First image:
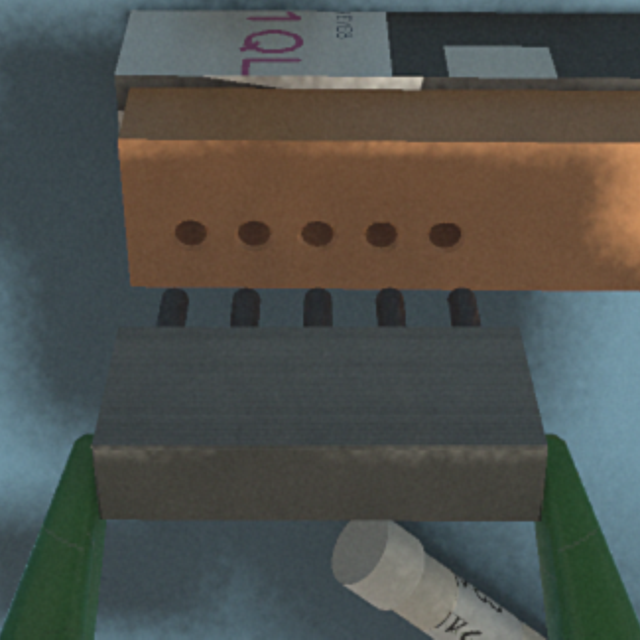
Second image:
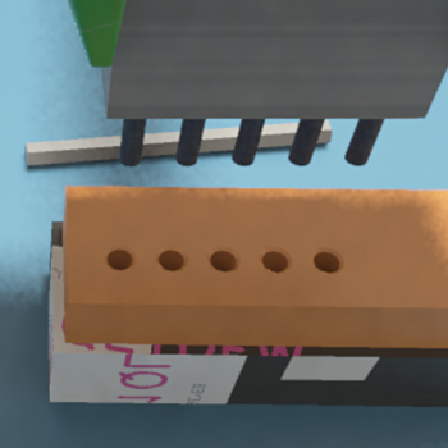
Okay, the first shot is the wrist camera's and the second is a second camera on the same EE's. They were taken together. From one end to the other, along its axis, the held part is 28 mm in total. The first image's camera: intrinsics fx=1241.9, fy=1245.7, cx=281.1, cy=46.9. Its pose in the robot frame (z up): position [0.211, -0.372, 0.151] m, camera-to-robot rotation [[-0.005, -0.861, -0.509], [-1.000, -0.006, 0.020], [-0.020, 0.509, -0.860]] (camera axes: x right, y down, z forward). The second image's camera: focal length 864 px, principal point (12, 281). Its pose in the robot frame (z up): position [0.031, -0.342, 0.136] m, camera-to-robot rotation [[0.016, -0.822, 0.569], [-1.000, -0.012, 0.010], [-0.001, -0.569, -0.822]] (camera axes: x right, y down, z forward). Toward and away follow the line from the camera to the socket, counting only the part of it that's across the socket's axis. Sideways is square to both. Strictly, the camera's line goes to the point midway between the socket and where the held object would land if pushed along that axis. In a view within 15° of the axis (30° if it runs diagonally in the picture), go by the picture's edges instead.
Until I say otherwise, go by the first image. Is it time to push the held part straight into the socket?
No. Tilt the held part's rear end 6 degrees to the far side, pivoting on its leading end. Shift the held part 5.0 mm to the far side. Then push it straight in.
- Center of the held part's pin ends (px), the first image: (317, 299)
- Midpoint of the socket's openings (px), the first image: (317, 236)
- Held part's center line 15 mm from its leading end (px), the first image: (318, 389)
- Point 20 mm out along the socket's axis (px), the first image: (318, 351)
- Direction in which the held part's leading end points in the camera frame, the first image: [0.02, -0.42, 0.91]
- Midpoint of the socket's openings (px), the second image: (223, 259)
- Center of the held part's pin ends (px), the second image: (242, 159)
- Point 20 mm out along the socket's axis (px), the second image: (253, 172)
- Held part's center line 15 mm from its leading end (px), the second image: (266, 70)
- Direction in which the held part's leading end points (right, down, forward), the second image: [0.00, 0.65, 0.76]
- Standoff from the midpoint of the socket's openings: 17.1 mm
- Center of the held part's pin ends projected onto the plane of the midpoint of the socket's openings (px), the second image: (219, 233)
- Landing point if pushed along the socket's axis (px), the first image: (317, 204)
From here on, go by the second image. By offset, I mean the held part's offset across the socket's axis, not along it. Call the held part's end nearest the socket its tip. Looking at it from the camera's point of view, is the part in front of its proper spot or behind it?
behind
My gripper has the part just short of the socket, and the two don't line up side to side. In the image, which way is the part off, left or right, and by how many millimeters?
Left, 1.9 mm
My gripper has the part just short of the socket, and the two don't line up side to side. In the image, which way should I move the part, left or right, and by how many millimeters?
Right, 1.9 mm
